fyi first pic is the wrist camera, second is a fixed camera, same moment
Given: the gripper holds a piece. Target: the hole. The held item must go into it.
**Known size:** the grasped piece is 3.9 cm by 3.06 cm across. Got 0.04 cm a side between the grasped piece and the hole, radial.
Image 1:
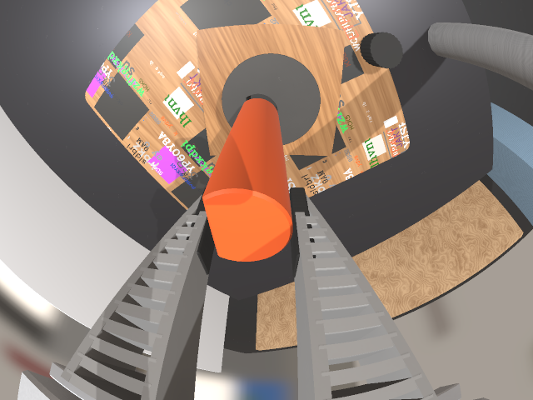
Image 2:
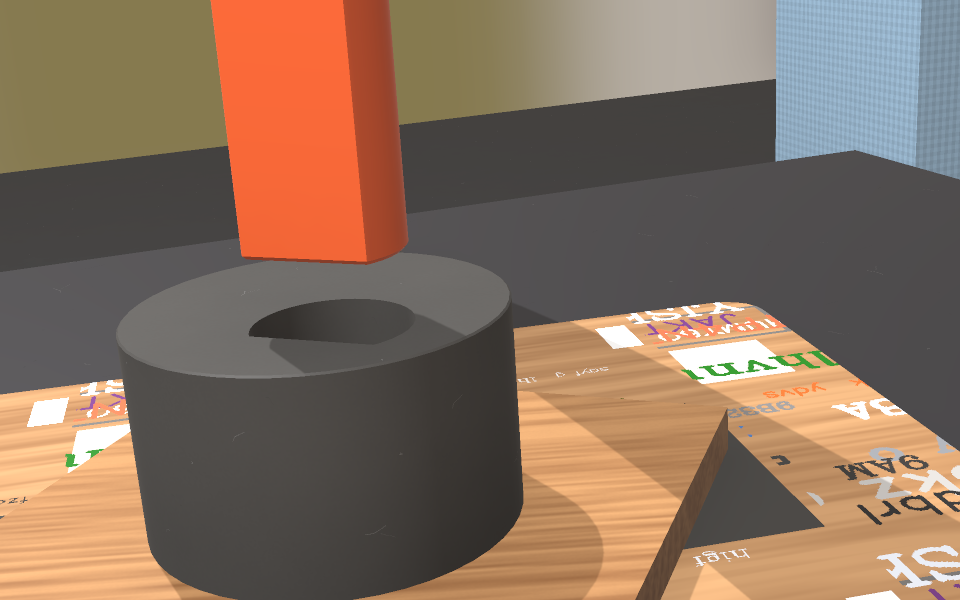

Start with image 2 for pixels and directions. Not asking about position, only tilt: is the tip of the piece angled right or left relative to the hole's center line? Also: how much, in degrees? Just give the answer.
0°
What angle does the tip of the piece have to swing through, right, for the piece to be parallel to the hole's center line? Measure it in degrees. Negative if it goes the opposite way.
0
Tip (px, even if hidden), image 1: [257, 118]
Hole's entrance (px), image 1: [258, 112]
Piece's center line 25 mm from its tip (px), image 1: [255, 127]
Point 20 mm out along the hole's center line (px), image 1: [256, 118]
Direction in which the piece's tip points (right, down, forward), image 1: [0.01, -0.63, 0.77]
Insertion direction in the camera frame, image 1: [0.02, -0.63, 0.77]
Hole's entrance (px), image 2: [332, 324]
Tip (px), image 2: [325, 250]
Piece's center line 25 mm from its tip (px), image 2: [315, 144]
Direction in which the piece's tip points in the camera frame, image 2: [0.06, 0.95, 0.30]
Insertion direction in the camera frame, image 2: [0.06, 0.95, 0.30]
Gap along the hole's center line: 18 mm
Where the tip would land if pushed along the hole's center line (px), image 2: [333, 324]
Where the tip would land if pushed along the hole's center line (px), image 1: [258, 113]
